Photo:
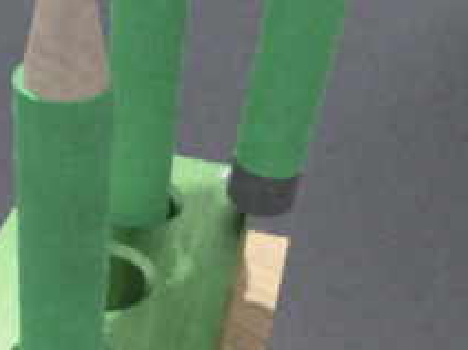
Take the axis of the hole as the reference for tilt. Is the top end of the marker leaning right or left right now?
Right

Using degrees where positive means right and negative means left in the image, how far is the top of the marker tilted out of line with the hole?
4°

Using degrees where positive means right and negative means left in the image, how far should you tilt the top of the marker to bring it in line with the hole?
-4°

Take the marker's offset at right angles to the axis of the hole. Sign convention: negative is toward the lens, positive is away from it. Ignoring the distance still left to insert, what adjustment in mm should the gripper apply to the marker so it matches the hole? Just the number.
-28.1

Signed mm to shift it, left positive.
29.7 mm

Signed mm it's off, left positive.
-29.7 mm

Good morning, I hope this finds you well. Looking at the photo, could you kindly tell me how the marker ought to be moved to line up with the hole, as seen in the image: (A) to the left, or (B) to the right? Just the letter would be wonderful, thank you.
A
